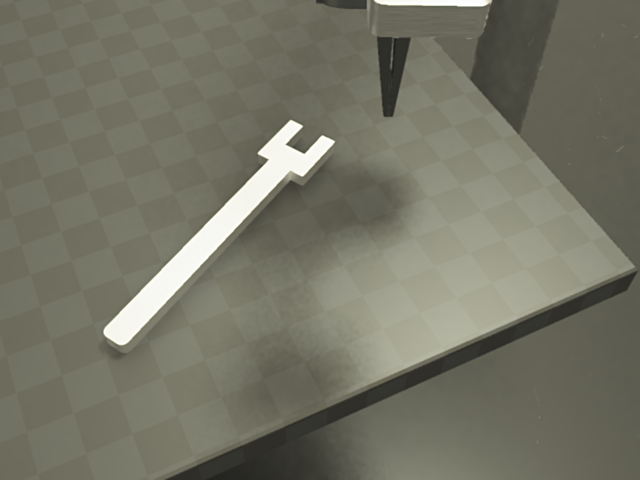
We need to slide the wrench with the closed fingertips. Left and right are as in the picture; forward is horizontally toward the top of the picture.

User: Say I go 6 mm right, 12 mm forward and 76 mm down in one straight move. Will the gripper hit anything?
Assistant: Yes
